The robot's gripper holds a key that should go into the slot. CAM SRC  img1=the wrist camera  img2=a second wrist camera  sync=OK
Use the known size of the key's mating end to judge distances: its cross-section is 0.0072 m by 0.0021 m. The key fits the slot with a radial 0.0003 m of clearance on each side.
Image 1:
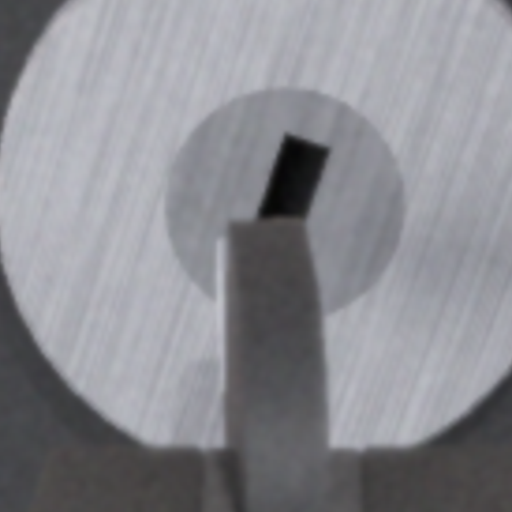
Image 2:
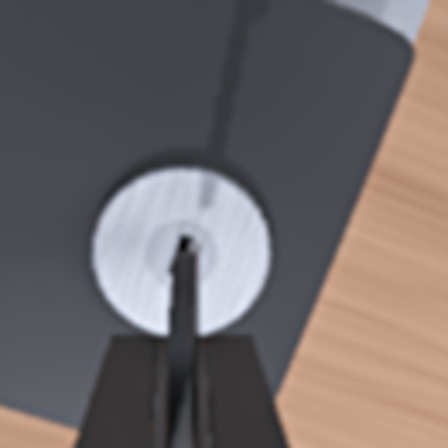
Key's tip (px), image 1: (235, 289)
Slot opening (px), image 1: (284, 207)
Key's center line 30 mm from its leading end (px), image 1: (258, 468)
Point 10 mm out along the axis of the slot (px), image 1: (286, 259)
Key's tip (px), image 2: (196, 250)
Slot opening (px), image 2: (181, 255)
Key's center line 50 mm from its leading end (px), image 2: (183, 383)
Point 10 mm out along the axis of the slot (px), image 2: (180, 274)
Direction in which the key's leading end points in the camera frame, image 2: [0.06, -0.47, 0.88]
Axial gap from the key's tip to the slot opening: 5.9 mm
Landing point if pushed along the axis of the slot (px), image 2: (196, 240)
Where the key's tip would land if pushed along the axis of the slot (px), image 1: (236, 258)
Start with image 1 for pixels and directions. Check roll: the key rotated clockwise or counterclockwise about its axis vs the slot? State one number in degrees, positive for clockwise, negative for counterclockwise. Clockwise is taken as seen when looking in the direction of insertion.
-19
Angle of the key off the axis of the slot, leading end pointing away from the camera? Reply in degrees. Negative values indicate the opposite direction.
2
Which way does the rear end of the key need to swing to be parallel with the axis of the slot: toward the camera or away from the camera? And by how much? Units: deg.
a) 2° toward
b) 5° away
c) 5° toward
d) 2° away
d
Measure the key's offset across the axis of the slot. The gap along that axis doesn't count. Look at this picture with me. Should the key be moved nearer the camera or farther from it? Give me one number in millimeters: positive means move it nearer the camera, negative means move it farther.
+2.8 mm
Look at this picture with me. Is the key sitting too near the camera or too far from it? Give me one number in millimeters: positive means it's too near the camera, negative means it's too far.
-2.8 mm
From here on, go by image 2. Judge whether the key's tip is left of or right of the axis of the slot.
Right
